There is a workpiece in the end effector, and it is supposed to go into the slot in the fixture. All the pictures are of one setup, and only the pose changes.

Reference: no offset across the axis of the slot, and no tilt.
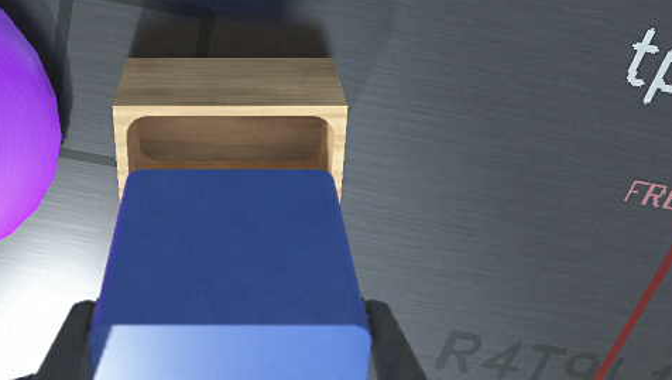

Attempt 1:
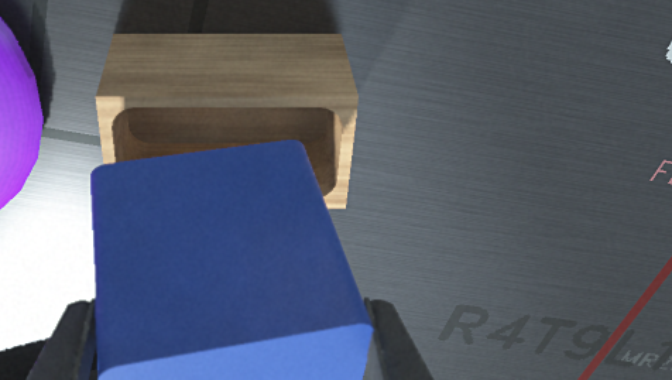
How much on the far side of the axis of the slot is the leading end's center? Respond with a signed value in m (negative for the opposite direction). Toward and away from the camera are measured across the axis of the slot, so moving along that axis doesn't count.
0.003

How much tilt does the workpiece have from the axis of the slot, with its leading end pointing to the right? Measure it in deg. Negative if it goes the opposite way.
-11.0

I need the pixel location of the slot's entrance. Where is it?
[227, 155]

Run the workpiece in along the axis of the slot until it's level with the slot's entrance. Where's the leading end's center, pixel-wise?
[201, 164]
